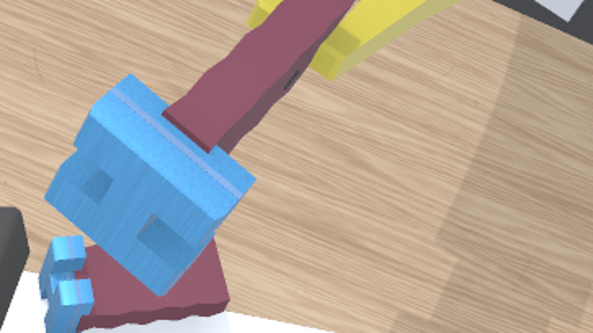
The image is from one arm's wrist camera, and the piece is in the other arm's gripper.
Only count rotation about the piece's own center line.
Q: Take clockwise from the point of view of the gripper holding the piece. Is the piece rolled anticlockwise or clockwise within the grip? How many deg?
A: anticlockwise, 6.0°

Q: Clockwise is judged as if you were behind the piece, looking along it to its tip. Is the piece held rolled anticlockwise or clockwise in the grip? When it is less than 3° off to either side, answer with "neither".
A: anticlockwise

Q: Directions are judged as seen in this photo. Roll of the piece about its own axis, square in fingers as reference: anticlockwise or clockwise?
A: clockwise
